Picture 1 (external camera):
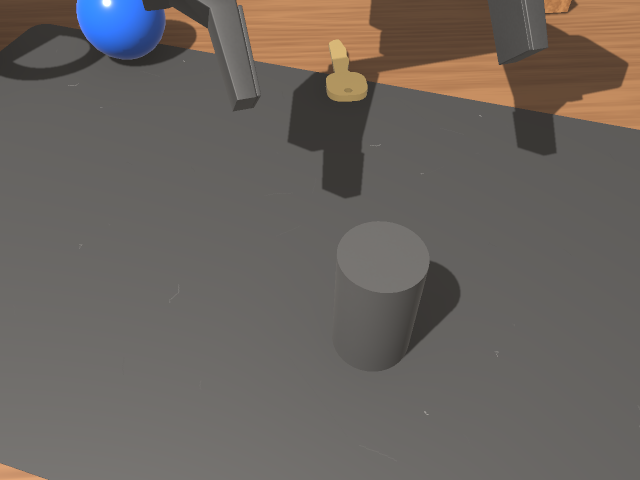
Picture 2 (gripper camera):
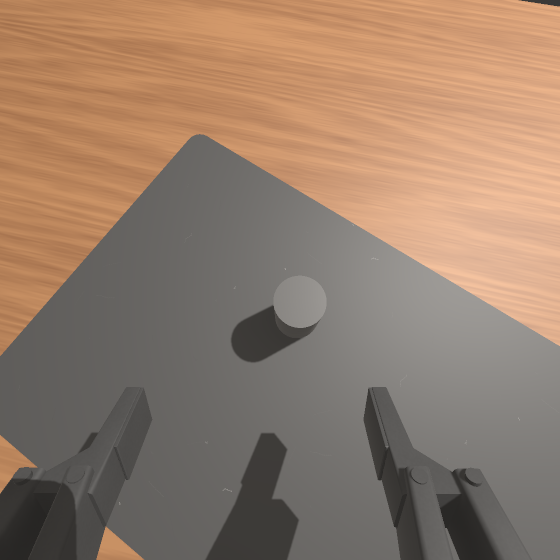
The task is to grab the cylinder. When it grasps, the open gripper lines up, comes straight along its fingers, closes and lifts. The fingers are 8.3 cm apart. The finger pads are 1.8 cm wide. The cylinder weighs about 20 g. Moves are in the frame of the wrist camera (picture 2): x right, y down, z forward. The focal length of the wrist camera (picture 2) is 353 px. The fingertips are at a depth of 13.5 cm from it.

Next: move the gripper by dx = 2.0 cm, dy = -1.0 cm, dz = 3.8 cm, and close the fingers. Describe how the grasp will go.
The fingers miss it, and close on air.

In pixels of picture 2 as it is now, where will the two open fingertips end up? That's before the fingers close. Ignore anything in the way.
(218, 355) and (387, 355)

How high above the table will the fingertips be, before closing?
3.4 cm
